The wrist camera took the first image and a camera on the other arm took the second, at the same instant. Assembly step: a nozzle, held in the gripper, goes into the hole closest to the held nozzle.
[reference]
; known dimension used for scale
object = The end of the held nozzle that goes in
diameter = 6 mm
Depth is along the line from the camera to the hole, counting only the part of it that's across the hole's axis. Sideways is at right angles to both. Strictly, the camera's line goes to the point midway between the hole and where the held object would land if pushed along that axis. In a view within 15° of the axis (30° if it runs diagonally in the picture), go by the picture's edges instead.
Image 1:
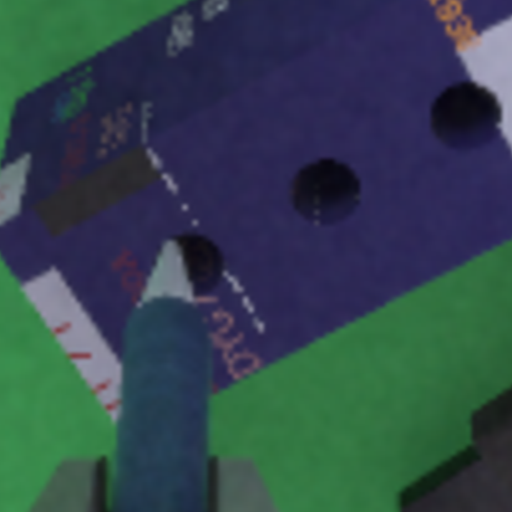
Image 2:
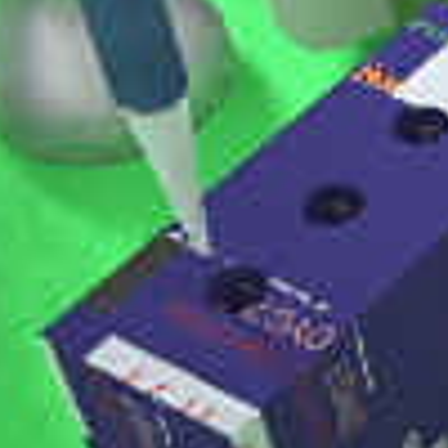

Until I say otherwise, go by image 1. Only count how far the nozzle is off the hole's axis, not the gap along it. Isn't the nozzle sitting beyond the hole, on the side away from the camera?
No
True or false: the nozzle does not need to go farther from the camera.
False
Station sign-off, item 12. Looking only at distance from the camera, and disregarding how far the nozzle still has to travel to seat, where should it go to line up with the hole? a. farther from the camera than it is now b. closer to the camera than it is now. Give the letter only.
a
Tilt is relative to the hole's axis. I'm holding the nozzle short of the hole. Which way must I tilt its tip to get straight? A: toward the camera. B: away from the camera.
A
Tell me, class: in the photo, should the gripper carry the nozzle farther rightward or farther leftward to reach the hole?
It should carry it farther rightward.
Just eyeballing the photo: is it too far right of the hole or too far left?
It's too far left.
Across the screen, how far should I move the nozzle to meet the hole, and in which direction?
1.9 mm to the right
